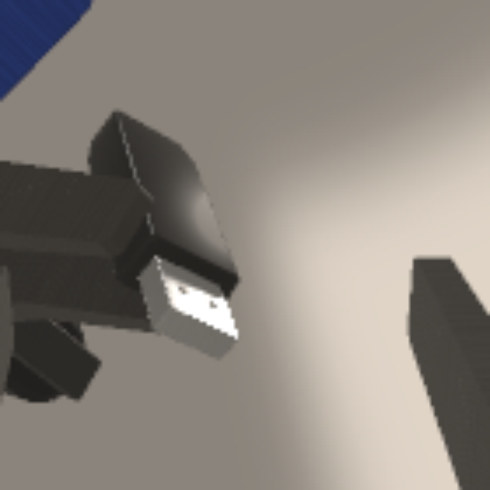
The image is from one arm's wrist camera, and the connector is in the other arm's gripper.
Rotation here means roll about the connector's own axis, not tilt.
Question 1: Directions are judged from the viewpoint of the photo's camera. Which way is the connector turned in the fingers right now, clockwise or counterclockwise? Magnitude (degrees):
Counterclockwise, 16°

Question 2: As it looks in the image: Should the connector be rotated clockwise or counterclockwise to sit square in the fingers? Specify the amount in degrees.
Clockwise, 16°

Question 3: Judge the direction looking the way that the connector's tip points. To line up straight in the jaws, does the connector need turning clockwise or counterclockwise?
Counterclockwise

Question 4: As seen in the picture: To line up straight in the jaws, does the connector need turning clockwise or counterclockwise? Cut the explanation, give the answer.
Clockwise
